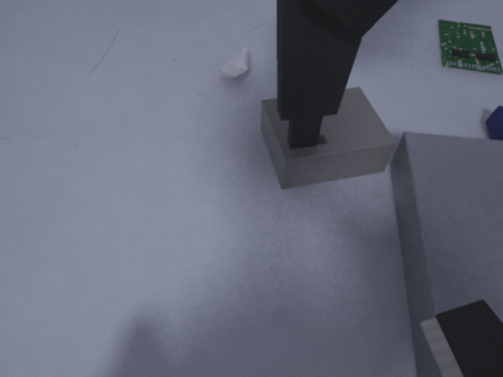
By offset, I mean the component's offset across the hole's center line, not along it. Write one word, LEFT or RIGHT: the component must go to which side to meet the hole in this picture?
RIGHT
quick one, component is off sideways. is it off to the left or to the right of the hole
to the left
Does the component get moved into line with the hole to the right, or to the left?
right
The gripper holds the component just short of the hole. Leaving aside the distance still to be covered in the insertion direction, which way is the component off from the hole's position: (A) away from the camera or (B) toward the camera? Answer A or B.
B
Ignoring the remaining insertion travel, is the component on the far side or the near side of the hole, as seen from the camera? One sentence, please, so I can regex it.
It is on the near side.
